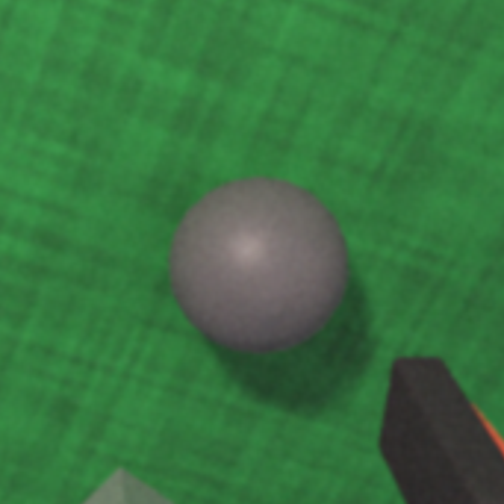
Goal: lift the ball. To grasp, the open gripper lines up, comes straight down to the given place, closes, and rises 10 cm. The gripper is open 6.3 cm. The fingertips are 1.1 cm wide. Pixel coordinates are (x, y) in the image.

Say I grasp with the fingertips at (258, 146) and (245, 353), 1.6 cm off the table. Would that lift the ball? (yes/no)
yes
